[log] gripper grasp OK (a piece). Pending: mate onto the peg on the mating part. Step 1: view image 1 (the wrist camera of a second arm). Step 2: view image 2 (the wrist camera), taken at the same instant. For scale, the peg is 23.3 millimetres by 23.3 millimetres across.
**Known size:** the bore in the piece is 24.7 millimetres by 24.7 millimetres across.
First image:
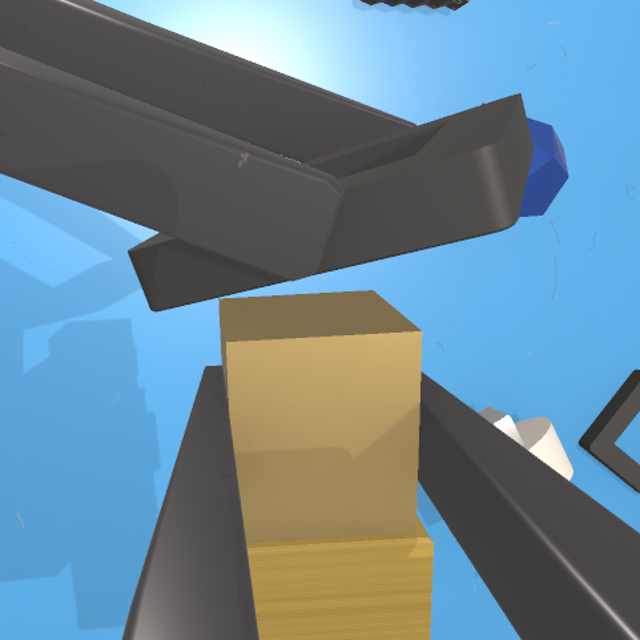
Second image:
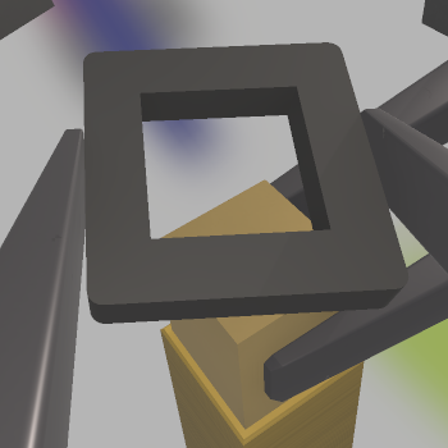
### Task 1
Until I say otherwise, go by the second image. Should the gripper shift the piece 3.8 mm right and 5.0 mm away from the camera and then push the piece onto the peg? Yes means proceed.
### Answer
No. That move goes the wrong way. Swing the piece's tail end 9° left and 14° away from the camera, pivoting on its leading end. Turn it 28° counterclockwise, as seen from its tail end. Shift the piece 3.8 mm right and 5.0 mm towards the camera. Then guide it straight on.
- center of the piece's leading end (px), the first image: (354, 225)
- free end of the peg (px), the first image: (308, 313)
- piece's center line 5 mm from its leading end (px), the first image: (343, 188)
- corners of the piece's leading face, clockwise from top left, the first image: (145, 315), (267, 223), (534, 147), (517, 228)
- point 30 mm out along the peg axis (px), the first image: (305, 76)
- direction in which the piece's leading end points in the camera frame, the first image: [0.34, 0.91, 0.25]
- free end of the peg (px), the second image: (252, 253)
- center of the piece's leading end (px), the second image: (223, 183)
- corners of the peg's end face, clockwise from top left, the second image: (154, 241), (265, 179), (360, 265), (237, 344)
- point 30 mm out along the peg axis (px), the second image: (244, 111)
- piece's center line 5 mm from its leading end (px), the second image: (226, 167)
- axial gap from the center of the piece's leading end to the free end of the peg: 11.3 mm
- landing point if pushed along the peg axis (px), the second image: (227, 230)
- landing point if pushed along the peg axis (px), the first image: (354, 309)
